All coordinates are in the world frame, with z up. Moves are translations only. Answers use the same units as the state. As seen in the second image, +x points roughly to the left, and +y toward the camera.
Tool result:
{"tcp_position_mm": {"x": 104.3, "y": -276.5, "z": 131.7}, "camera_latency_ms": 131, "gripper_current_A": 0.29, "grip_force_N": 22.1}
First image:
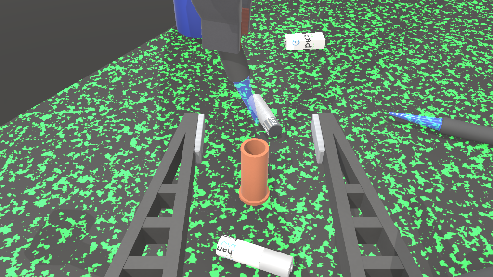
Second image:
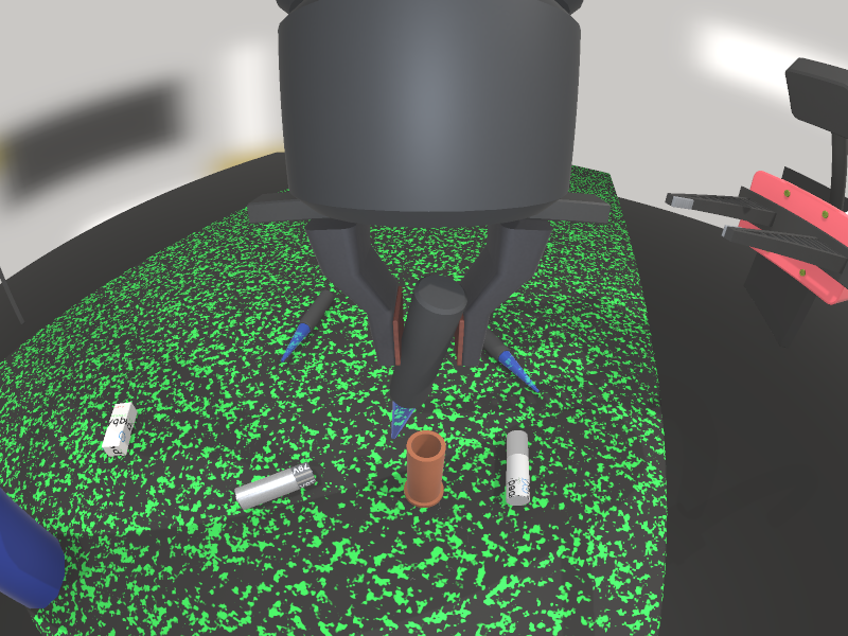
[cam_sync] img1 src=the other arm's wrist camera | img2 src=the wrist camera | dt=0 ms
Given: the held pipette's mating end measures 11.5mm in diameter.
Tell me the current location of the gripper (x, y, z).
{"x": 104.3, "y": -276.5, "z": 131.7}
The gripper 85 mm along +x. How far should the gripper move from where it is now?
{"x": 85.0, "y": 0.0, "z": 0.0}
